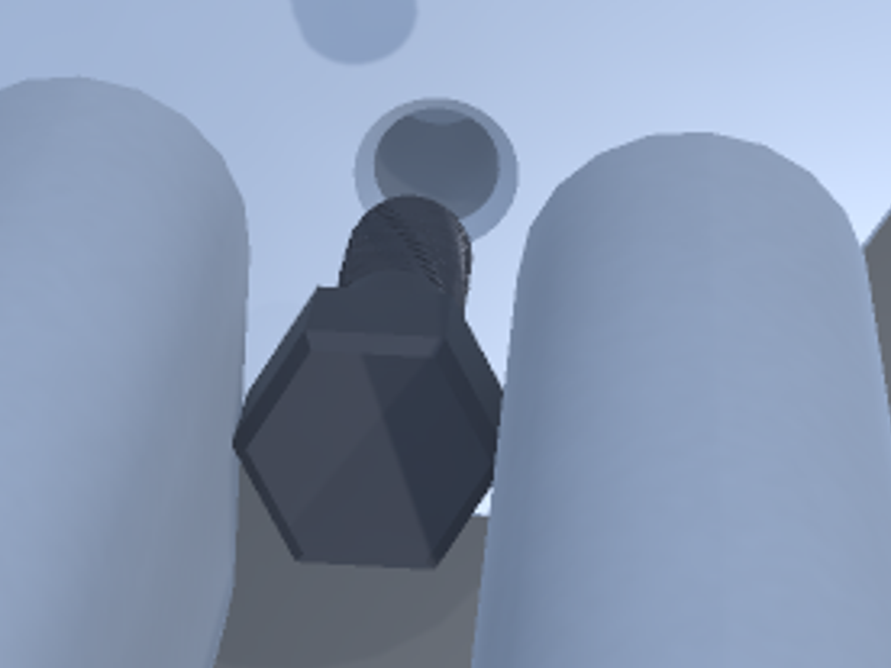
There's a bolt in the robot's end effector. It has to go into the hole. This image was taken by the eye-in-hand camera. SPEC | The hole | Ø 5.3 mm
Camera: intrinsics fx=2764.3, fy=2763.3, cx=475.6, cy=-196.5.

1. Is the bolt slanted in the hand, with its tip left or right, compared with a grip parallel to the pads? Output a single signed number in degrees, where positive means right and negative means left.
-1
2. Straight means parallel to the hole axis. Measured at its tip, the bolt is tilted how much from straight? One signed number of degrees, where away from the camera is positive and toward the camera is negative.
+8°
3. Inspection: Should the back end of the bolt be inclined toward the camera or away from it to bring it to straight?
The back end should be inclined 8° away from the camera.
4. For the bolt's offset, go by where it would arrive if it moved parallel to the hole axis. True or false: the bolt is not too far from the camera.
False
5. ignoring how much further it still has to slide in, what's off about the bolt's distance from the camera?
it's too far
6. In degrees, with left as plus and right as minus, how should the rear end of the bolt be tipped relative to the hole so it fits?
-2°
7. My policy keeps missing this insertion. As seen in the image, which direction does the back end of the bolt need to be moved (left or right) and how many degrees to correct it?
Right, 2 degrees
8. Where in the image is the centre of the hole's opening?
[436, 174]
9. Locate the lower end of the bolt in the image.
[409, 253]
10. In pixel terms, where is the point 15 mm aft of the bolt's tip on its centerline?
[382, 388]
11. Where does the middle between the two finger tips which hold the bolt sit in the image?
[376, 414]
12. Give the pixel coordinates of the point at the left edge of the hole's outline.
[373, 170]
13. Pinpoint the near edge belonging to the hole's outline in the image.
[439, 115]
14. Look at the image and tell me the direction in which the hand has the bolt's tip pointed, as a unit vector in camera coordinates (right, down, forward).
[0.04, -0.14, 0.99]
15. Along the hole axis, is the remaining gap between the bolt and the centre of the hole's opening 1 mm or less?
no
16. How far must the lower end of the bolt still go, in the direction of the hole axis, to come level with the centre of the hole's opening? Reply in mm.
6 mm
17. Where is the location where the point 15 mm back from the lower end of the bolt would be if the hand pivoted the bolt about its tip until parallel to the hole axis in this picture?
[397, 447]
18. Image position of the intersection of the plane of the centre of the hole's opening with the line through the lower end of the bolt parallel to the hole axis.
[414, 186]
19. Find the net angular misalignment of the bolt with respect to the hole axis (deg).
8
